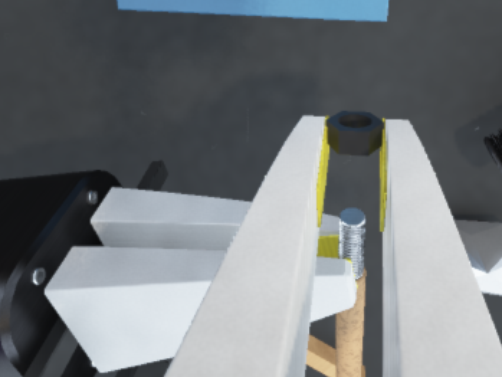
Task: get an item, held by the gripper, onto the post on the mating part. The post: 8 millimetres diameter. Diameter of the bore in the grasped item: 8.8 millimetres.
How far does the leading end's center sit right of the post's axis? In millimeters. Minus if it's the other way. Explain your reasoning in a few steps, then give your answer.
Leading end at [354, 144], post at [352, 216]
Gap along the axis ≈ 28.5 mm
Pushed straight on, it lands at [352, 224]
Its miss has a component of 0.1 px left
Scale that way ≈ 3.44 px/mm
Offset = 0.1 / 3.44 = 0.0 mm
Answer: 0.0

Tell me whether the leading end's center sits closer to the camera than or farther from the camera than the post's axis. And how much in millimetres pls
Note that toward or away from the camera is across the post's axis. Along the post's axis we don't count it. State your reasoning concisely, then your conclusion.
Leading end at [354, 144], post at [352, 216]
Gap along the axis ≈ 28.5 mm
Pushed straight on, it lands at [352, 224]
Its miss has a component of 7.8 px closer to the camera
Scale that way ≈ 2.51 px/mm
Offset = 7.8 / 2.51 = 3.1 mm
Answer: closer, 3.1 mm

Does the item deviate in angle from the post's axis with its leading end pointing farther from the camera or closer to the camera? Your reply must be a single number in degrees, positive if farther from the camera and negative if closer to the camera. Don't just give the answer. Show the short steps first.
If it were straight, the item would be seen about 53° from end-on
It's seen about 64° from end-on
Its back end leans 64 - 53 = 11° farther from the camera, so its leading end points closer to the camera
Answer: -11

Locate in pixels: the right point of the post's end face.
[365, 217]

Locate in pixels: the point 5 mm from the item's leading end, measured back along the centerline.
[354, 127]

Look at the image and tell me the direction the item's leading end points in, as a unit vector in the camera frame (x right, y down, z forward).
[0.00, 0.94, 0.34]

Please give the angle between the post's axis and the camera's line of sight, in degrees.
45 deg

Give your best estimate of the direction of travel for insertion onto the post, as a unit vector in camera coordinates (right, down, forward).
[0.02, 0.86, 0.51]

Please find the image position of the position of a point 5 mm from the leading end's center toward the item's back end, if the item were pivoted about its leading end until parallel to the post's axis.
[354, 129]

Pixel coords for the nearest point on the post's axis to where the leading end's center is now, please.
[354, 137]
